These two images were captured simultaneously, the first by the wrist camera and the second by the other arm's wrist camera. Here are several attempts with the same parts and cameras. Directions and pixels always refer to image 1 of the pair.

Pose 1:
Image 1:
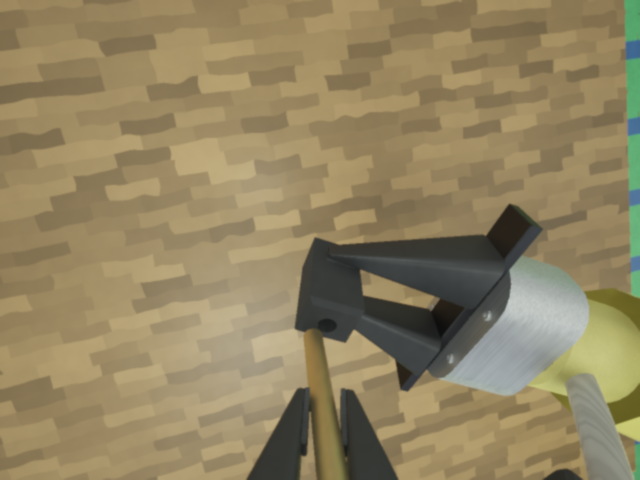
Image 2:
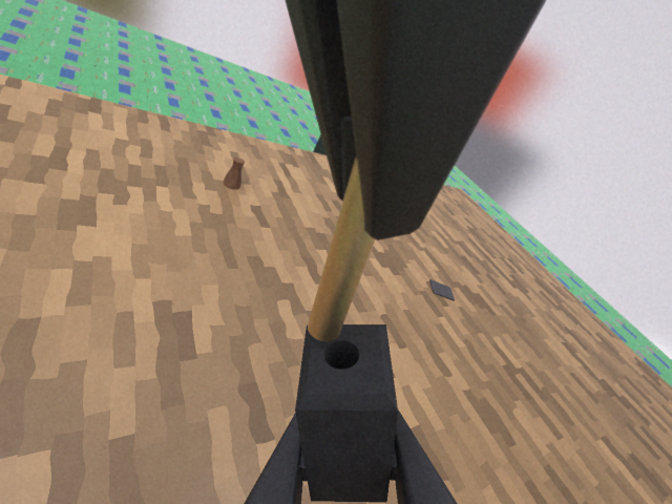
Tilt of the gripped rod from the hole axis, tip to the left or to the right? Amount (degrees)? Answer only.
Left, 7 deg
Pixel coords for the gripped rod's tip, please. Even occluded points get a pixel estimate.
(313, 336)
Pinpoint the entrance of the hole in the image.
(327, 325)

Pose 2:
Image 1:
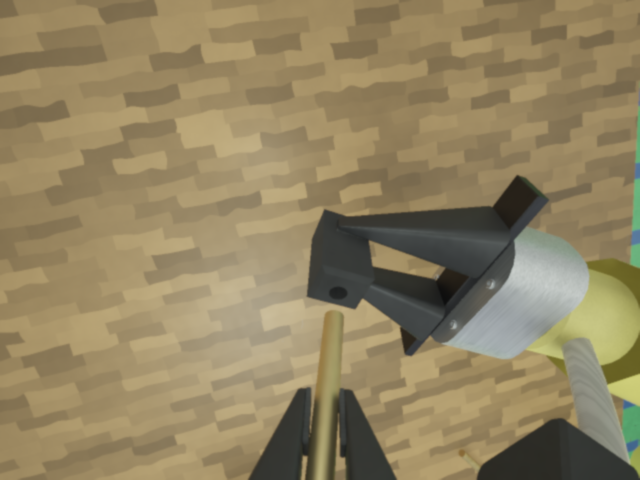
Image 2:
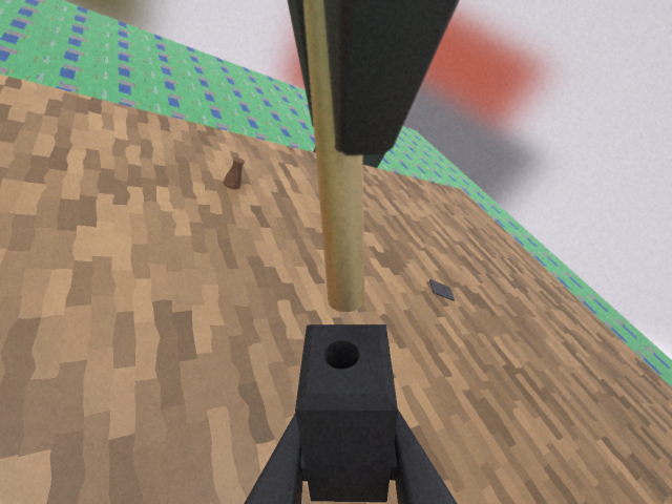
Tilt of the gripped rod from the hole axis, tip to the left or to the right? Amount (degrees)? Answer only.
Right, 4 deg
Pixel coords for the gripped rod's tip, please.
(334, 316)
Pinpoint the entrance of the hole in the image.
(338, 293)

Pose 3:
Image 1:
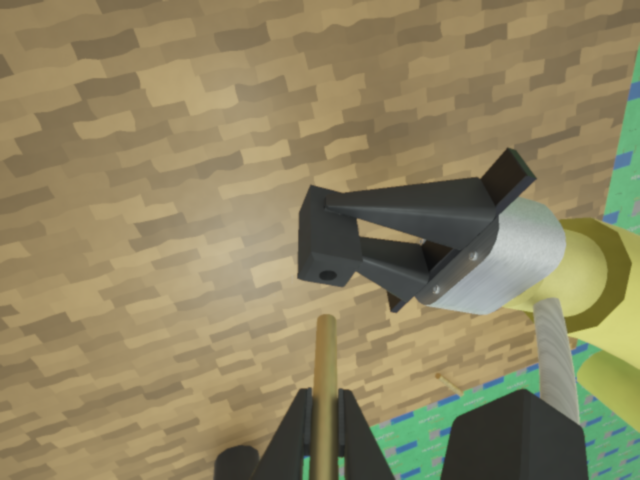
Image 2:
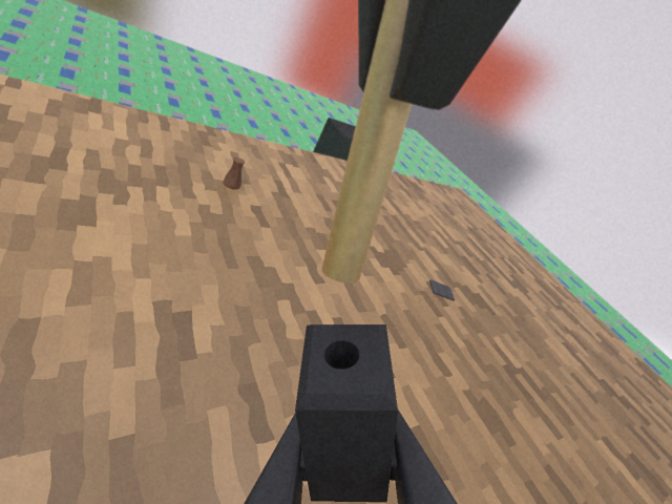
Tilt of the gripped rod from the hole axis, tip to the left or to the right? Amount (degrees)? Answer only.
Right, 3 deg
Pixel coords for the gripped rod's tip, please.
(326, 320)
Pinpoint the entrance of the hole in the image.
(327, 275)

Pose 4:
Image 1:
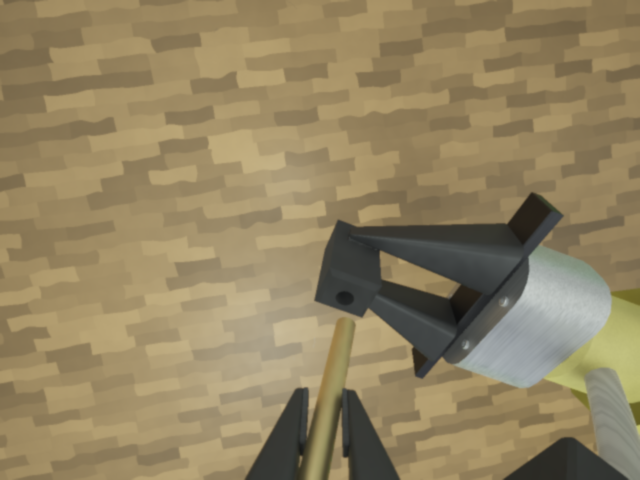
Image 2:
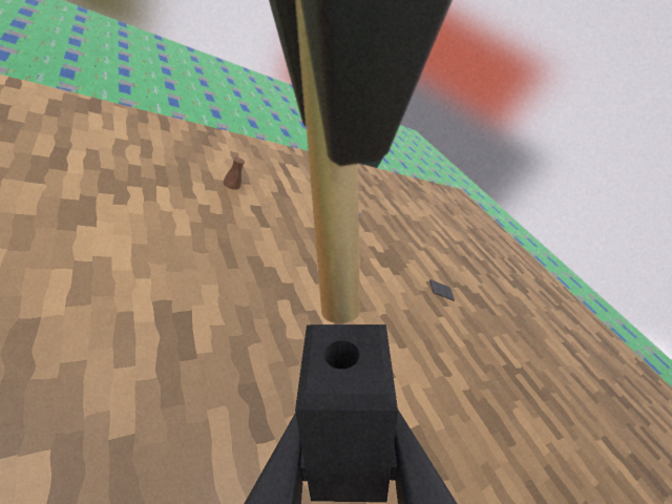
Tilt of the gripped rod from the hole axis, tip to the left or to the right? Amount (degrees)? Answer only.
Right, 6 deg
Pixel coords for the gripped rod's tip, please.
(345, 324)
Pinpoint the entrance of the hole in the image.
(344, 298)

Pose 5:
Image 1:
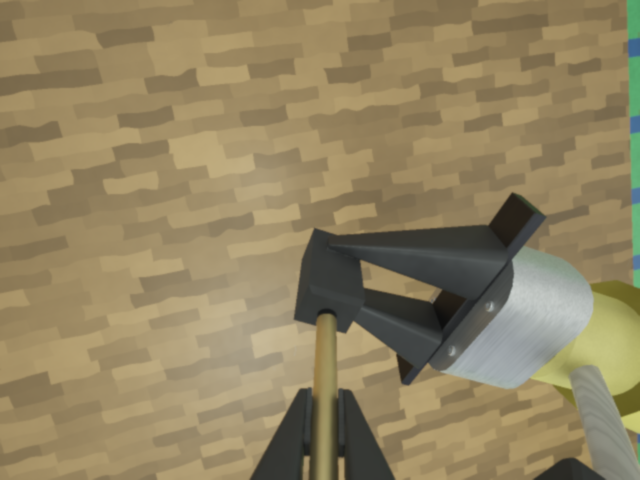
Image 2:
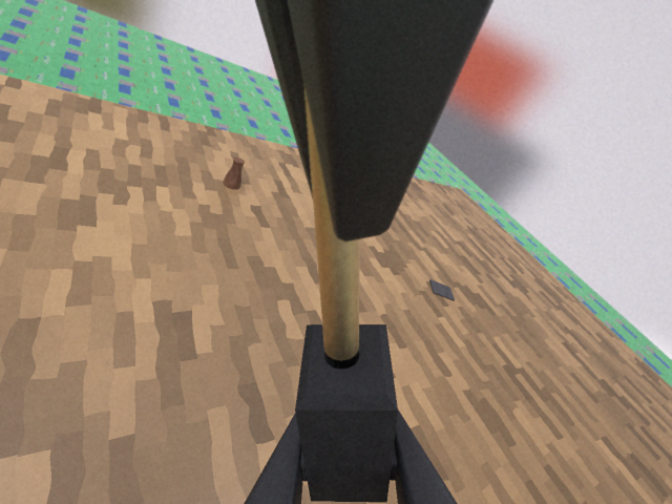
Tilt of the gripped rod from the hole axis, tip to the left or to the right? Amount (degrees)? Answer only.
0 deg
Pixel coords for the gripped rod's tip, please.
(326, 320)
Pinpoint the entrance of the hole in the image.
(326, 315)
